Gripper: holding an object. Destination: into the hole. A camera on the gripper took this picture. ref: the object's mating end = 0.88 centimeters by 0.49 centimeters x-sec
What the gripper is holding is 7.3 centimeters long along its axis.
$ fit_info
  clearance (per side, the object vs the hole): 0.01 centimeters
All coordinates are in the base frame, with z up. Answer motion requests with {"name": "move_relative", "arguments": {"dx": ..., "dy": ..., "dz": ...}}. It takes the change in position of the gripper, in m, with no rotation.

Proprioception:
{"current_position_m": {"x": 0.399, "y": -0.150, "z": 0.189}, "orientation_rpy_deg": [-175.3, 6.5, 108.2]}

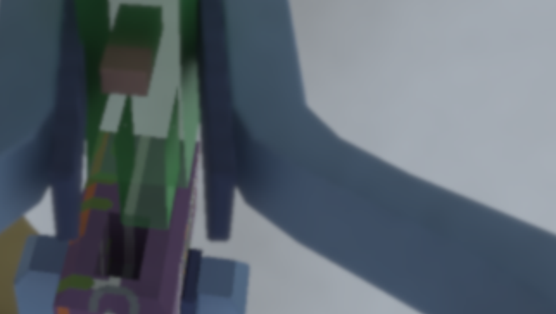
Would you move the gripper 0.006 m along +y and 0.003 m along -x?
{"name": "move_relative", "arguments": {"dx": -0.003, "dy": 0.006, "dz": 0.000}}
